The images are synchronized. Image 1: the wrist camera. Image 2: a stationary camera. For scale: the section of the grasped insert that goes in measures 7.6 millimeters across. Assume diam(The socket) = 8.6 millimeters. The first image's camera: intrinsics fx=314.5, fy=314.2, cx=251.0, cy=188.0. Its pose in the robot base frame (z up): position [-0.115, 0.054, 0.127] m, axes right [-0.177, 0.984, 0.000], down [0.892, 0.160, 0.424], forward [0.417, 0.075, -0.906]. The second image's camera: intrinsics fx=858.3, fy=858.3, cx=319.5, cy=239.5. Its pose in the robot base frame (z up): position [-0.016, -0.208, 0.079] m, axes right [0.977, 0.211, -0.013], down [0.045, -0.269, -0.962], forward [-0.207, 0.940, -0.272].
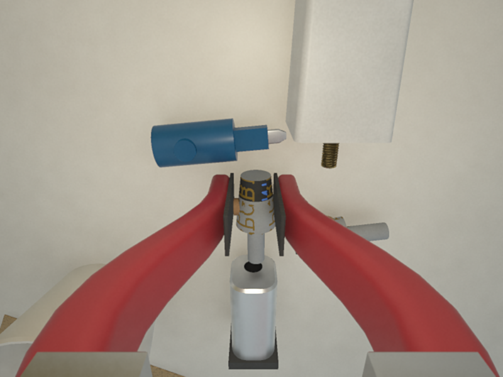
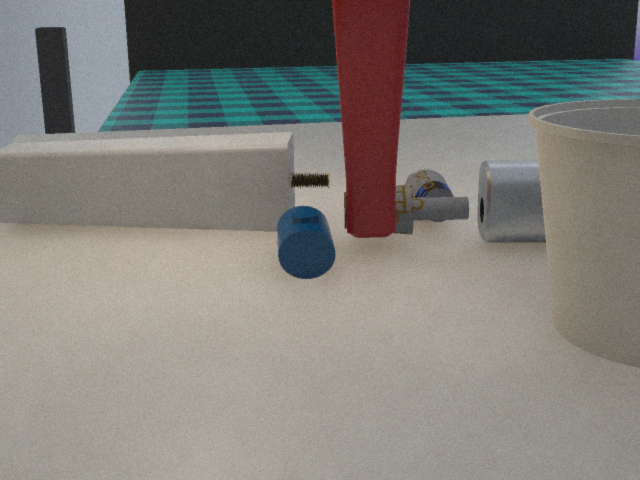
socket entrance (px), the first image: (253, 266)
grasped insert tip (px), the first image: (256, 258)
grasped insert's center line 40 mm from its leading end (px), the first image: (255, 176)
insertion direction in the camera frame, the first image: [0.00, 0.91, 0.42]
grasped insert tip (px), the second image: (467, 208)
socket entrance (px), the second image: (481, 210)
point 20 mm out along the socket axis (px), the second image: (420, 210)
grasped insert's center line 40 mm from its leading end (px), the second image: (346, 210)
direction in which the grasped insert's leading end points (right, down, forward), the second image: [1.00, -0.02, -0.03]
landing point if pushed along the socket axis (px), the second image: (481, 208)
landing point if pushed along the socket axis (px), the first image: (256, 266)

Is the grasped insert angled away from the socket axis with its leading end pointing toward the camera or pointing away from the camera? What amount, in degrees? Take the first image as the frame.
toward, 0.9 degrees
